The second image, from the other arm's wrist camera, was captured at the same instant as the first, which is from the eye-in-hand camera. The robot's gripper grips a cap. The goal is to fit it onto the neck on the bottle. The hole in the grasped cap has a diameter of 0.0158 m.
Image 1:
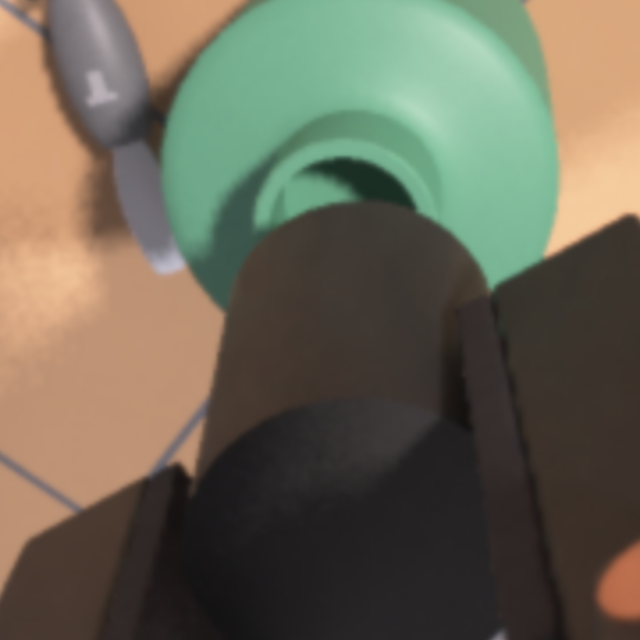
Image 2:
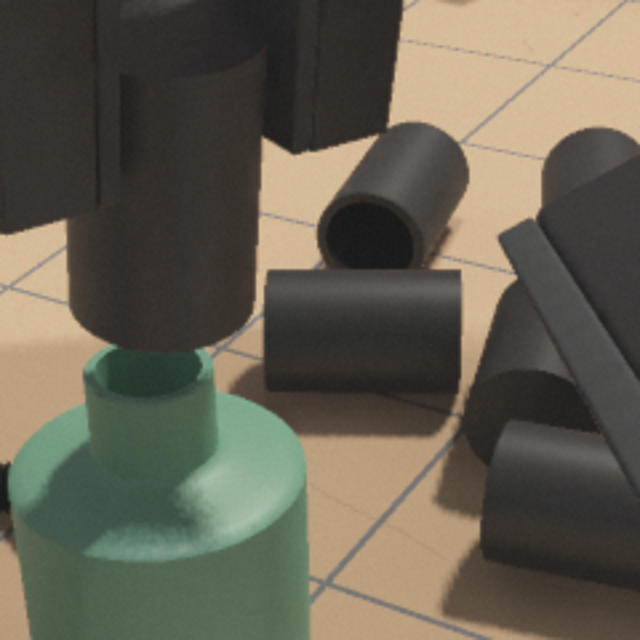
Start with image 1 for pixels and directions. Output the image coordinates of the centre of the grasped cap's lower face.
(360, 325)
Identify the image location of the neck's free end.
(345, 231)
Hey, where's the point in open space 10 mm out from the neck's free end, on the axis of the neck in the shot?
(332, 273)
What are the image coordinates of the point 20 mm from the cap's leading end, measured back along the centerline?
(358, 463)
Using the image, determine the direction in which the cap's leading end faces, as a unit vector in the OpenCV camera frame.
[0.00, -0.46, 0.89]
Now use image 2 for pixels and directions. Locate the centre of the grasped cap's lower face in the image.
(161, 301)
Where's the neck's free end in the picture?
(148, 367)
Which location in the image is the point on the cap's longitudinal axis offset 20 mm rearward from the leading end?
(163, 128)
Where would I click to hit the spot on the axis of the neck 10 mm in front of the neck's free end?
(141, 287)
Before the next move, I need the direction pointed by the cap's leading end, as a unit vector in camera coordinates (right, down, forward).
[-0.03, 0.79, 0.61]
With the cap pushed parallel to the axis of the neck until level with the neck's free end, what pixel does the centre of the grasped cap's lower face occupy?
(168, 384)
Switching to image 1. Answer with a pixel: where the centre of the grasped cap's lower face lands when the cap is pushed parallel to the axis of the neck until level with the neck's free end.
(371, 279)
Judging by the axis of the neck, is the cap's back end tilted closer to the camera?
No
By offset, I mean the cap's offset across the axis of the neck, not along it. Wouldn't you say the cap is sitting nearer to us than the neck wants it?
No
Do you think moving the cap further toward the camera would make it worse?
No
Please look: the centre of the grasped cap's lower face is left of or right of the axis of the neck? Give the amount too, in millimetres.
2.9 mm right
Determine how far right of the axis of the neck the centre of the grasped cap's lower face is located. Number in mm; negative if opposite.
2.9
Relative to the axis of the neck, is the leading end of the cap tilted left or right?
Left
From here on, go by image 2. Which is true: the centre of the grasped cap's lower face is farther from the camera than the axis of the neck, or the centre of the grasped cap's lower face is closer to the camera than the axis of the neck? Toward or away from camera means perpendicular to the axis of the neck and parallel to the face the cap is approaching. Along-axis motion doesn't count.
Closer
